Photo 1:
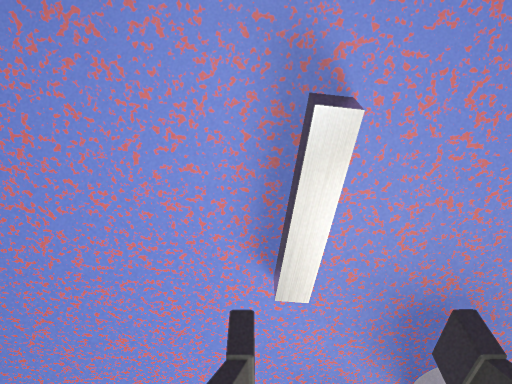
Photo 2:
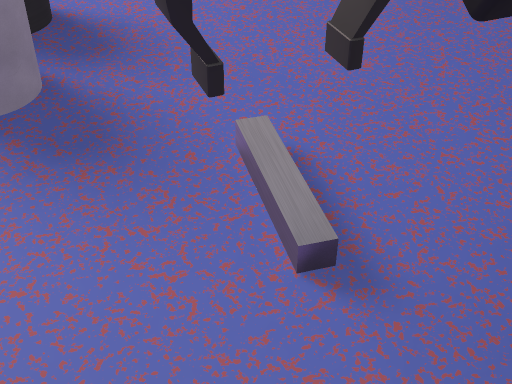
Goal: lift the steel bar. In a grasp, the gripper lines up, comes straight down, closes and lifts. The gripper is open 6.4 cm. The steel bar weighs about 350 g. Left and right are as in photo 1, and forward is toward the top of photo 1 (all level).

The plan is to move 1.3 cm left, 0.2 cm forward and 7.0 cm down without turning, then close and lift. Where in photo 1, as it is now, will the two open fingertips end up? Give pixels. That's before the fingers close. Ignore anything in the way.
(230, 209) and (352, 209)

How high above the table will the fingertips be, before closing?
1.0 cm

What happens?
It's held firmly, and lifts cleanly.

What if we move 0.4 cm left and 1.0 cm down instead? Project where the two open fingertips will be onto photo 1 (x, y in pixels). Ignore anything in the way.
(243, 309) and (416, 309)

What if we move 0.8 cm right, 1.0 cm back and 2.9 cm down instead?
(274, 288) and (421, 287)

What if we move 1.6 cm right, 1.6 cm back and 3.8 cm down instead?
(288, 281) and (425, 281)

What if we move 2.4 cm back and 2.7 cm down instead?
(254, 311) and (395, 311)
